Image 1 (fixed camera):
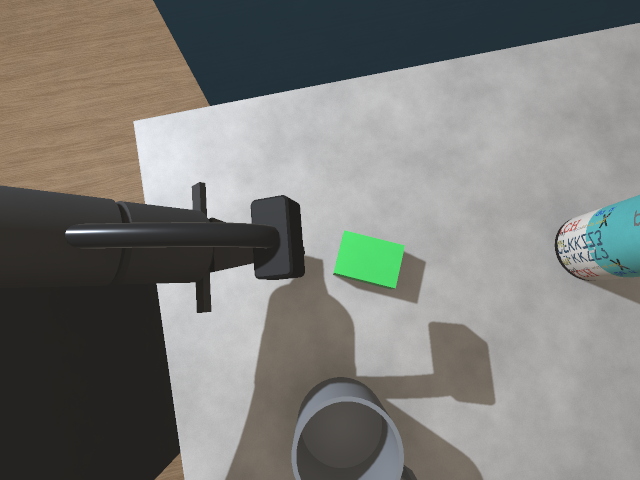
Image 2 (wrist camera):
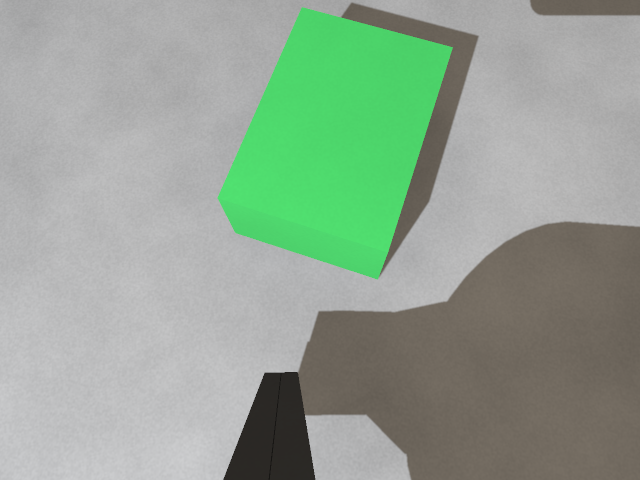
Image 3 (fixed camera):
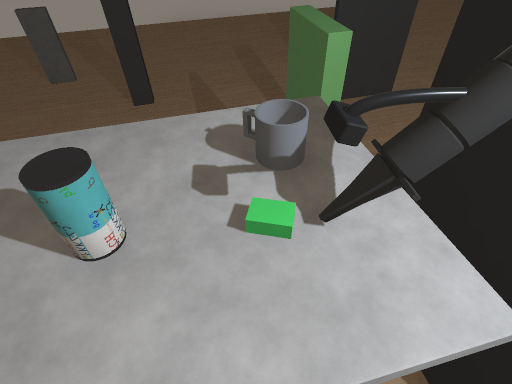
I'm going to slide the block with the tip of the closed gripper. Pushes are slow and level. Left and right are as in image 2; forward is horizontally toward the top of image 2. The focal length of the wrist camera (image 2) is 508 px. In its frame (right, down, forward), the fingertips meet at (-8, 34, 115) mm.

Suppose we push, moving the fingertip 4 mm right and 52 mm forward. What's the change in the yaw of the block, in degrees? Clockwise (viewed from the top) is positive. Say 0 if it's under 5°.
7

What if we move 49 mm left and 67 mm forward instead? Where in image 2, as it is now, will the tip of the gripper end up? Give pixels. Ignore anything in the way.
(109, 132)

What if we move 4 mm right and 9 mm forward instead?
(299, 349)
